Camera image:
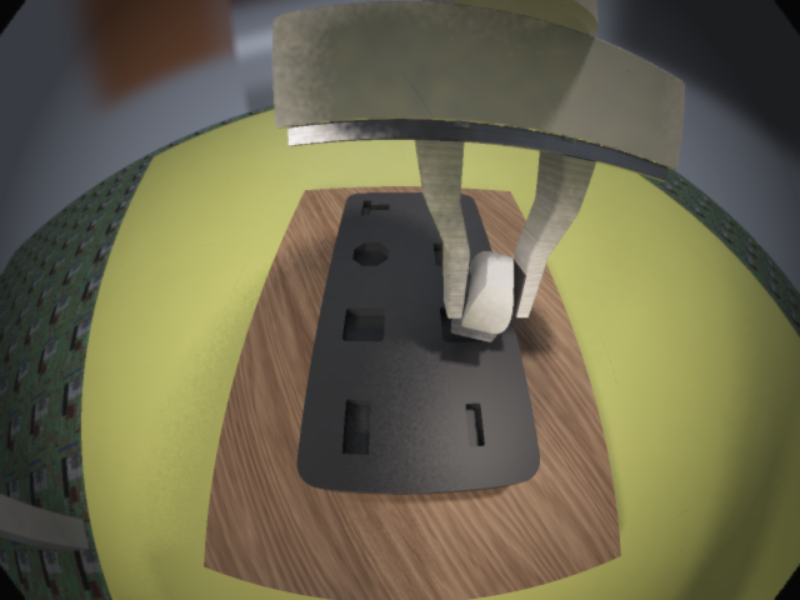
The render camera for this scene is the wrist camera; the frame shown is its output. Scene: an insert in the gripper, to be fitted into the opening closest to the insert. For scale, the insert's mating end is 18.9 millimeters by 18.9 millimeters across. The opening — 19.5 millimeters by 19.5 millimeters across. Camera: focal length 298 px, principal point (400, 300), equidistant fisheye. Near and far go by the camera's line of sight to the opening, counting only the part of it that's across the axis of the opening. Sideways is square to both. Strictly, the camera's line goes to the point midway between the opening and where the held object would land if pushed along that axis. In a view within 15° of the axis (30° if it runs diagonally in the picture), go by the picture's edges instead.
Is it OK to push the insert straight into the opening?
No. Tilt the insert's upper end 6.0 deg left and 5.1 deg to the far side, pivoting on its tip. Turn it 13.5 deg counterclockwise, as seen from its upper end. Move the insert 4.2 mm left. Then guide it straight in.

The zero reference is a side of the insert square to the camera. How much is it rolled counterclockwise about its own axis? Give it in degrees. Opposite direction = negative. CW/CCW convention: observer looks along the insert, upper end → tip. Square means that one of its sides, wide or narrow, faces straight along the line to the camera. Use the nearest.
19.2

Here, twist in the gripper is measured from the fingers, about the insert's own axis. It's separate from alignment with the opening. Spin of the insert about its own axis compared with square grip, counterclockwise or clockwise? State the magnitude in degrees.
clockwise, 13.7 deg

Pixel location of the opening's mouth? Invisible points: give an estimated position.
(462, 323)

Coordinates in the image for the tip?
(473, 319)

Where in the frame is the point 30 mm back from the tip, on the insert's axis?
(495, 279)

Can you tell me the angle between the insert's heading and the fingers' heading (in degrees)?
25.6 deg

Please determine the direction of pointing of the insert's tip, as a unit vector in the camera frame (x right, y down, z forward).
[-0.06, 0.53, 0.85]

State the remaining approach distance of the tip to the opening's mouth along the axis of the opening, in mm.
5.6 mm
